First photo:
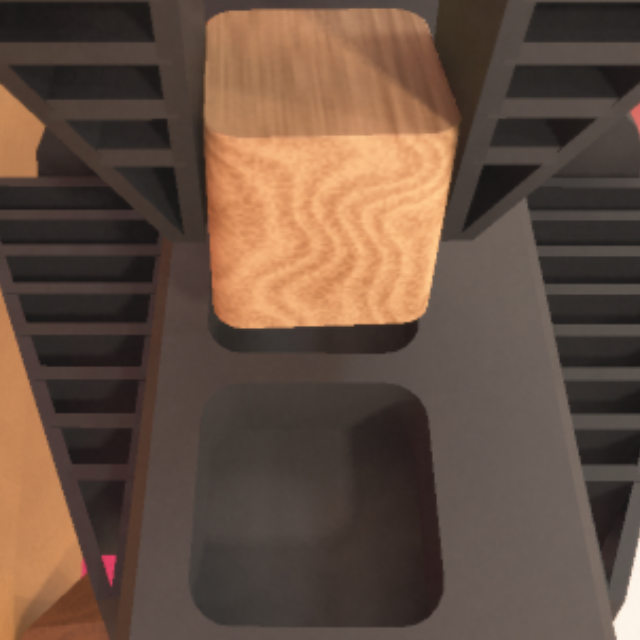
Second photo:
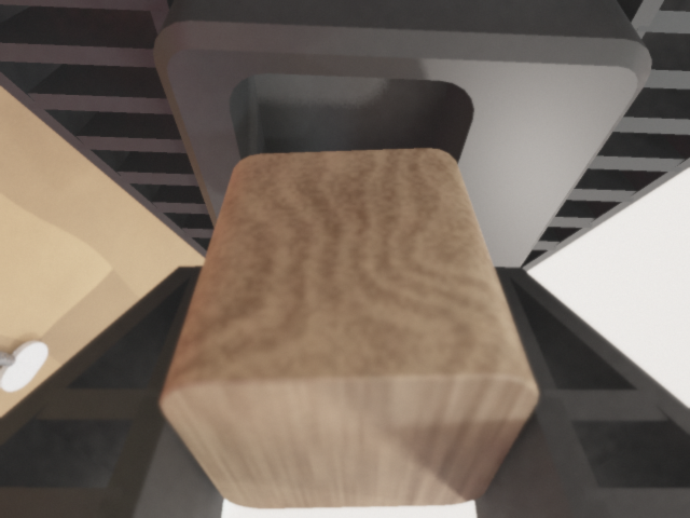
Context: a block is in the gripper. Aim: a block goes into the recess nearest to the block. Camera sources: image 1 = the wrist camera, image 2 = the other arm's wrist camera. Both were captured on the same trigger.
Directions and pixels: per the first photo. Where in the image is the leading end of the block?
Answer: [314, 250]

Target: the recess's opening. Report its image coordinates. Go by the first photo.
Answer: [312, 262]

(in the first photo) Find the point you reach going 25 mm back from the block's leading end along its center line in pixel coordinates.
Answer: [324, 73]

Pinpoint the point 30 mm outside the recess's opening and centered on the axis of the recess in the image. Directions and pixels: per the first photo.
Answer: [317, 101]

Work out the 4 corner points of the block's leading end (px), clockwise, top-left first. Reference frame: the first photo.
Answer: [214, 188], [398, 184], [433, 323], [213, 330]

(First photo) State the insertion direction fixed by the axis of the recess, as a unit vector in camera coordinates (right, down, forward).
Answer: [0.00, 0.61, 0.79]

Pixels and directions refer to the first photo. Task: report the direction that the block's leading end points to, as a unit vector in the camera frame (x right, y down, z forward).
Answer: [-0.02, 0.76, 0.65]

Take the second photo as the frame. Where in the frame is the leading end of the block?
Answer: [347, 239]

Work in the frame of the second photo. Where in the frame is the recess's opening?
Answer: [348, 172]

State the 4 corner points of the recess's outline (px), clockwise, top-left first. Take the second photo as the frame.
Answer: [220, 71], [485, 82], [433, 238], [257, 232]

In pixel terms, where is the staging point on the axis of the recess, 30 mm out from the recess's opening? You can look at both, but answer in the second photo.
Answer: [342, 424]

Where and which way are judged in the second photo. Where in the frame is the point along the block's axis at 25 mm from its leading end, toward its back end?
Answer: [350, 449]

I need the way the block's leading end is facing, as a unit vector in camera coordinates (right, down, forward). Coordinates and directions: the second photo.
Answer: [-0.01, -0.70, 0.71]

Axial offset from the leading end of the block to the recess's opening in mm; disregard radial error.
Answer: 7.8 mm

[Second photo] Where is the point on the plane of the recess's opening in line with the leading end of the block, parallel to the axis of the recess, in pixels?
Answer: [348, 190]

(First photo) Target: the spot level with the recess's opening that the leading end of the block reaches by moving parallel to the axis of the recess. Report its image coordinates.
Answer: [313, 284]

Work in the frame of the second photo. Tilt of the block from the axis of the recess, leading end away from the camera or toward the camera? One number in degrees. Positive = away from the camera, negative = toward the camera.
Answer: 12

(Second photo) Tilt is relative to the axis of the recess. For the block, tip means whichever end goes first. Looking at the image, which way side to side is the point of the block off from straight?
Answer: Left

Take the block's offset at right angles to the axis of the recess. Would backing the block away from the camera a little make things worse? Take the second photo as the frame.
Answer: Yes

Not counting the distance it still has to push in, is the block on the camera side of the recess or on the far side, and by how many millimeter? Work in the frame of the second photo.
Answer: On the far side, 3.4 mm.

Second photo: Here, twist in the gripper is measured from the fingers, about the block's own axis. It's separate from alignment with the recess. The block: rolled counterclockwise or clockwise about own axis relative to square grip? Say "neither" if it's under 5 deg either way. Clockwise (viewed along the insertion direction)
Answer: neither

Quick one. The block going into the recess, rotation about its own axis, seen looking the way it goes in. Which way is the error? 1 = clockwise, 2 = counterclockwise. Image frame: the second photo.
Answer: 2

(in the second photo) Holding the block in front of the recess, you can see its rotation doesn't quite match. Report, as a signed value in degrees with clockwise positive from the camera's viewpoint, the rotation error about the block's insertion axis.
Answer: -4 degrees

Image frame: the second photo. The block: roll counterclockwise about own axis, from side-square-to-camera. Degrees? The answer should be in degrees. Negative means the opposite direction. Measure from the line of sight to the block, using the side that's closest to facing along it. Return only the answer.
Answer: 1
